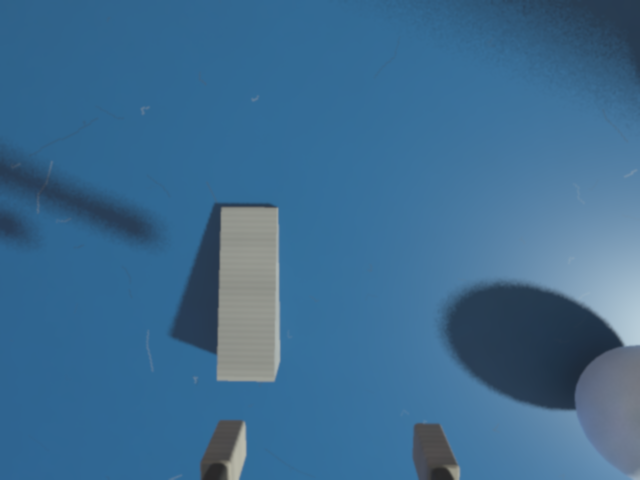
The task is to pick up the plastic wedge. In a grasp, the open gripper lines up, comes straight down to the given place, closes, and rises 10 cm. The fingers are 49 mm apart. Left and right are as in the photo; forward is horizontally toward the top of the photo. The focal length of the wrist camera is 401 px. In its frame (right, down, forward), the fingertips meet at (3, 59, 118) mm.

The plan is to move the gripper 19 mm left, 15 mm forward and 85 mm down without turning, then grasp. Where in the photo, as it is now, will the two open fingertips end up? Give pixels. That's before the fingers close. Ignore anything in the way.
(242, 299) and (340, 299)

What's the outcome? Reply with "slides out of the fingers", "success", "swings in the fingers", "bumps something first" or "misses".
bumps something first
